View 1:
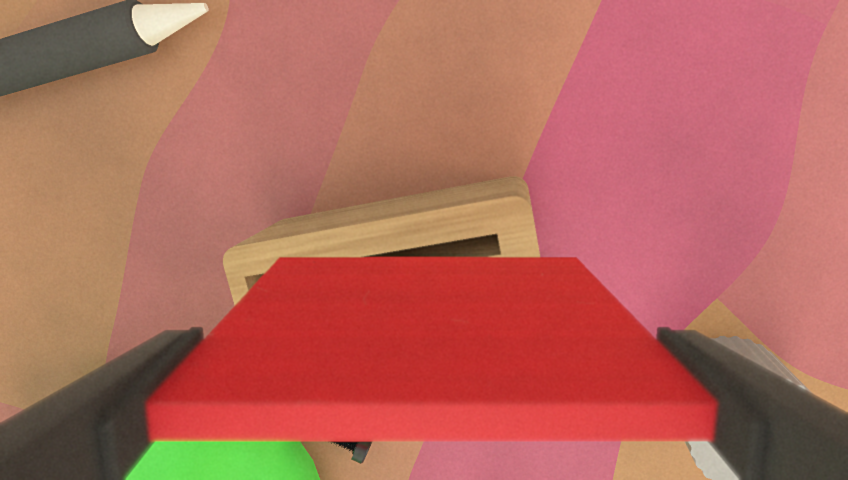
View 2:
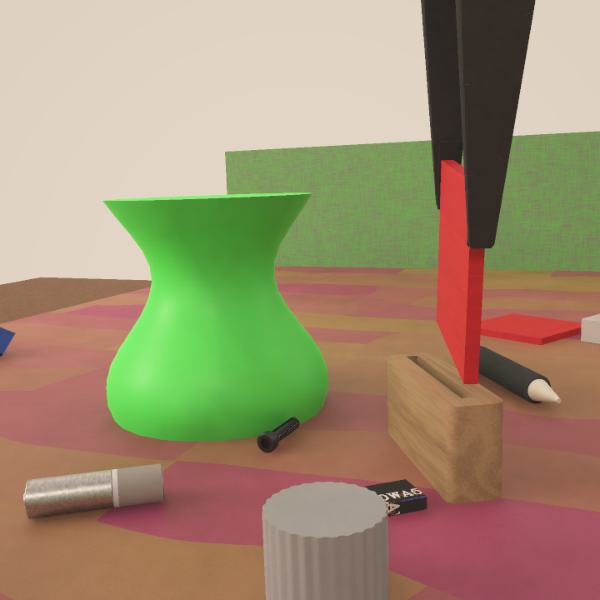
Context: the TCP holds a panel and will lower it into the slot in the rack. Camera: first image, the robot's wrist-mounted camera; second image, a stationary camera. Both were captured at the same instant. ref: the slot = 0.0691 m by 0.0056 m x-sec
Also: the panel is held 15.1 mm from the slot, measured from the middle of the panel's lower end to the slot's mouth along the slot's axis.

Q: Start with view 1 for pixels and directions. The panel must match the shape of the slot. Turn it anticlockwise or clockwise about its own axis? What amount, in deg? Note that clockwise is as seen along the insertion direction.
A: Anticlockwise, 12°

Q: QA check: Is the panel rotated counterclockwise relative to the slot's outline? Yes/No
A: No

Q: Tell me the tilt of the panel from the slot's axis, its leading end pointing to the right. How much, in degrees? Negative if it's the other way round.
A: -8

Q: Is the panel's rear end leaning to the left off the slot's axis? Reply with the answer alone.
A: No

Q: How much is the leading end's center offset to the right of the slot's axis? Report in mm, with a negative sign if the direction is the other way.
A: 18

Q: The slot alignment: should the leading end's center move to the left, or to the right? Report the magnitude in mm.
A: Left, 18 mm

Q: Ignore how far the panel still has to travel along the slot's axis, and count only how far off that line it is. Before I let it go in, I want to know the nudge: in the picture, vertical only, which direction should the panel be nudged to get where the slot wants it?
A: Down
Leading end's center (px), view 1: [427, 267]
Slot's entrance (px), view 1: [368, 266]
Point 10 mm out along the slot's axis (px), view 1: [359, 277]
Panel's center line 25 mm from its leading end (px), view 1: [428, 301]
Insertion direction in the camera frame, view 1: [0.14, -0.23, 0.96]
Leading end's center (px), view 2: [454, 349]
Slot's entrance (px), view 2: [436, 374]
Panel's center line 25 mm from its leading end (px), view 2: [457, 289]
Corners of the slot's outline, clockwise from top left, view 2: [406, 356], [417, 355], [475, 397], [461, 398]
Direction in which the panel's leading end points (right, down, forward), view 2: [0.03, 0.96, 0.29]
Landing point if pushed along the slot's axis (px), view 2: [454, 385]
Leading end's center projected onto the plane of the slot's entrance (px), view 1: [435, 251]

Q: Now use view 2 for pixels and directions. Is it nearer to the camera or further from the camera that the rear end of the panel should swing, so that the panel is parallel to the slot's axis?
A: Further

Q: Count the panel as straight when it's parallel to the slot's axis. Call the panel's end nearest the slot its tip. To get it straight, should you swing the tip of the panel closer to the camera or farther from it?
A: closer
